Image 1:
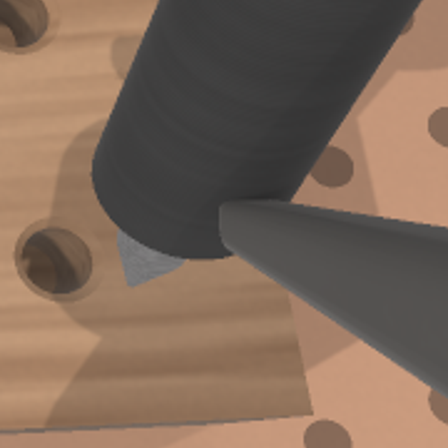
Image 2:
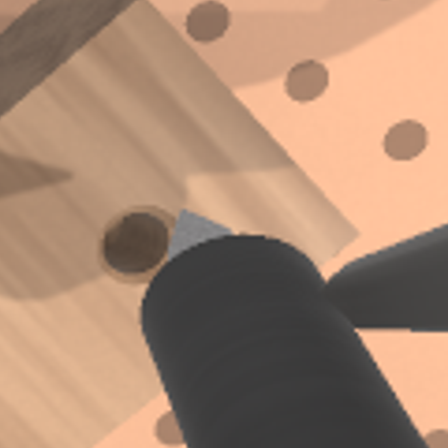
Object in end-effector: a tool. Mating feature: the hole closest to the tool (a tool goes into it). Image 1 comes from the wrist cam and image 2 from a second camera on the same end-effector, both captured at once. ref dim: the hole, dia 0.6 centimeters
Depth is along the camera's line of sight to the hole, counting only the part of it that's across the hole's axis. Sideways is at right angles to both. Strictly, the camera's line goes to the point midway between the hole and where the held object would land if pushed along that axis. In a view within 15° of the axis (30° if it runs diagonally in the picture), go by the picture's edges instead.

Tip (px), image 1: (131, 282)
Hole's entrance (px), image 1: (59, 259)
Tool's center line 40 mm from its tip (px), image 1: (262, 37)
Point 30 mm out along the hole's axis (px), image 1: (181, 208)
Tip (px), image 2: (184, 213)
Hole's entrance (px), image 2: (139, 245)
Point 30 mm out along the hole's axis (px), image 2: (300, 316)
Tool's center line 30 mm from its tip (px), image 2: (264, 374)
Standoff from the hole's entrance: 8 mm
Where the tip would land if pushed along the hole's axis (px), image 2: (147, 199)
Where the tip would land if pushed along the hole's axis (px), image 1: (101, 292)
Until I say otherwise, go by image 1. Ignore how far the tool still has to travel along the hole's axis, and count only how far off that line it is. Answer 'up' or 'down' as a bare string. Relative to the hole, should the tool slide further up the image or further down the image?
up
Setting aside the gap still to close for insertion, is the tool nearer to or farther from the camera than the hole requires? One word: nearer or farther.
farther
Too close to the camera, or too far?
Too far.
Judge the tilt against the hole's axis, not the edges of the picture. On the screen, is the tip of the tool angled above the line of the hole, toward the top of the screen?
No
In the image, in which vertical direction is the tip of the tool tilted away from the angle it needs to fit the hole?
Down
